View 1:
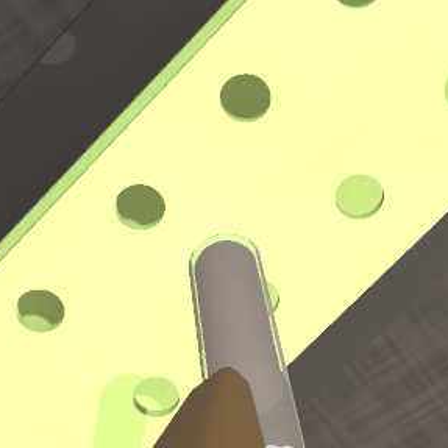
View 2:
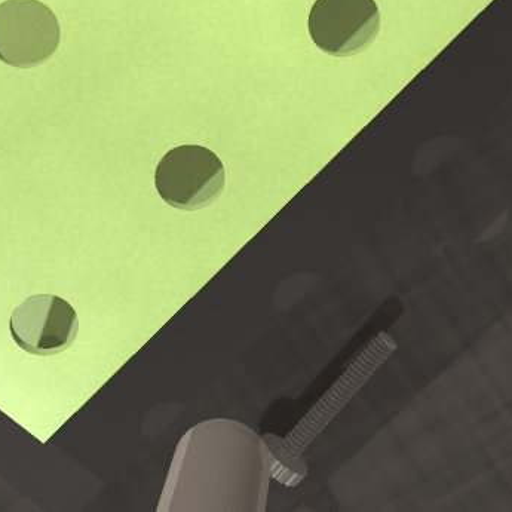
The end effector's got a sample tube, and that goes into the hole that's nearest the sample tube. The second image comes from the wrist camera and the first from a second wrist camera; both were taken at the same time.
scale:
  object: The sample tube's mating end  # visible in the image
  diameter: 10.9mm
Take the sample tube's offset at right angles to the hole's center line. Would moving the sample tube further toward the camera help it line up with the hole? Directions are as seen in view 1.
No

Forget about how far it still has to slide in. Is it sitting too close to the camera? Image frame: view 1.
Yes

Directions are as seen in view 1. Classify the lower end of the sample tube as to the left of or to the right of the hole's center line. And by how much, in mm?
left, 2.2 mm

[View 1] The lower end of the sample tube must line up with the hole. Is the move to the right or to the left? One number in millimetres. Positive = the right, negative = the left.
2.2

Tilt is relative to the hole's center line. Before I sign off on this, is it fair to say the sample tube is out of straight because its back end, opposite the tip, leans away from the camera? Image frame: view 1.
Yes

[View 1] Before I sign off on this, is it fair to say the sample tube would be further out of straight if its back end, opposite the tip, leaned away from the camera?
Yes

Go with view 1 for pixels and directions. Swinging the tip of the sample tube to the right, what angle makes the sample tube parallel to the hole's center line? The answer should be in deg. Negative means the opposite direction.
8

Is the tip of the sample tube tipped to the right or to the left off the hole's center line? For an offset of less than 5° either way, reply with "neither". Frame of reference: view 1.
left
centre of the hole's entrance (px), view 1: [245, 98]
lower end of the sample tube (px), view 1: [224, 260]
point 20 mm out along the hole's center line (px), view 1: [244, 128]
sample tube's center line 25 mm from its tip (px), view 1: [244, 375]
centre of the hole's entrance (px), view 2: [189, 177]
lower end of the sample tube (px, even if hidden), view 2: [222, 461]
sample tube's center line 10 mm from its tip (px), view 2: [214, 500]
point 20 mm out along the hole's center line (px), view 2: [192, 222]
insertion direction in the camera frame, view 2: [-0.06, -0.30, 0.95]
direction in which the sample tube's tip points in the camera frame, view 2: [0.08, -0.16, 0.98]
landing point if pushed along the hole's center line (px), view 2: [202, 191]
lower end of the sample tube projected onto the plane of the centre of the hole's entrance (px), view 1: [236, 87]

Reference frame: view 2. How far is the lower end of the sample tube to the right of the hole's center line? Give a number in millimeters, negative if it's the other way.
1.9
